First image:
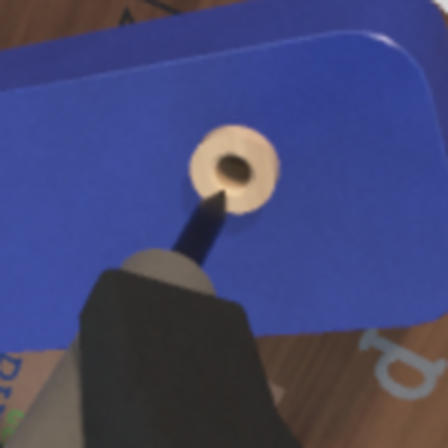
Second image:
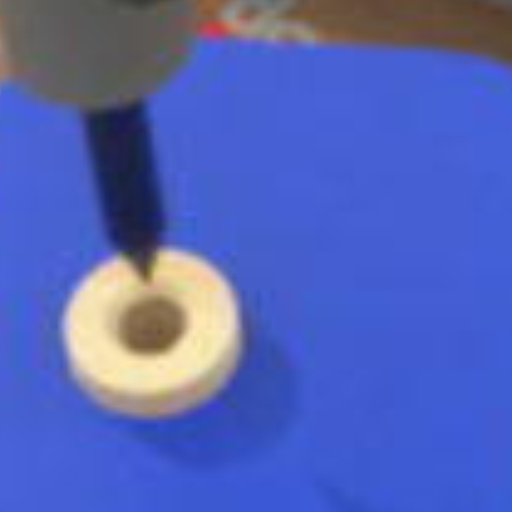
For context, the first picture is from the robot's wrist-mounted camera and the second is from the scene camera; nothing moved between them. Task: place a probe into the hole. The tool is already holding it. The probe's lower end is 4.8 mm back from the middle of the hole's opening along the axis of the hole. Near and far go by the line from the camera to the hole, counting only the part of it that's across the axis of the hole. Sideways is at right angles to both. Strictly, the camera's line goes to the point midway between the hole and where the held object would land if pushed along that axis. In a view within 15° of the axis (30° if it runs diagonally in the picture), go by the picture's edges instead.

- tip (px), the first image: [223, 191]
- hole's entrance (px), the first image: [231, 174]
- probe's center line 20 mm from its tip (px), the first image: [181, 266]
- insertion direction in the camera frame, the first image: [0.38, -0.37, 0.85]
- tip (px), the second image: [146, 280]
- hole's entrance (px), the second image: [150, 319]
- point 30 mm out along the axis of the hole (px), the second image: [97, 48]
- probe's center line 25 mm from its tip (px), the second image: [101, 50]
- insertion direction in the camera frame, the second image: [0.02, 0.64, 0.77]
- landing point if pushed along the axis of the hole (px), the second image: [154, 319]
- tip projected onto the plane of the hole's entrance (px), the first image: [232, 175]
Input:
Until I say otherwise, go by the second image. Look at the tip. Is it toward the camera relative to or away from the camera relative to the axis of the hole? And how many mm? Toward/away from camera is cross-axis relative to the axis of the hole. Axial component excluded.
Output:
toward, 0.1 mm
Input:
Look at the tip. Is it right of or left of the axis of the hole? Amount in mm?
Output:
right, 0.2 mm
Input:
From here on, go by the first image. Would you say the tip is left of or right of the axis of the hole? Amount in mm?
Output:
right, 0.2 mm
